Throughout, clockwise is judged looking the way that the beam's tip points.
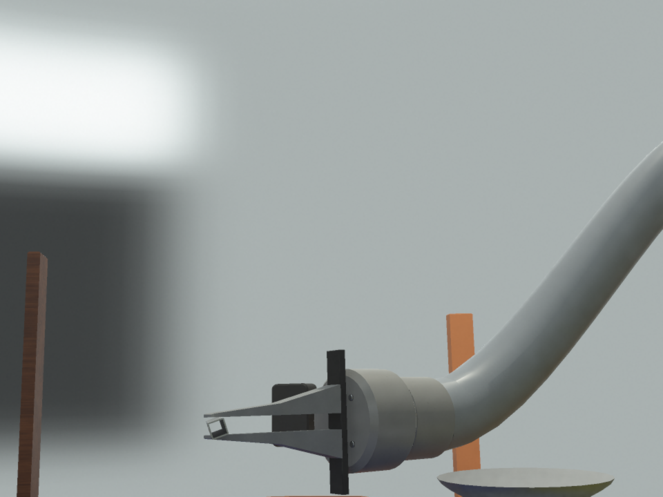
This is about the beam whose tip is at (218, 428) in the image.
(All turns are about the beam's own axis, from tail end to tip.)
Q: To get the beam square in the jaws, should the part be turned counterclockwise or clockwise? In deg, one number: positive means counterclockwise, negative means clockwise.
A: +18
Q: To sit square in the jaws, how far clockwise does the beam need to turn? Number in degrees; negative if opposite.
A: -18
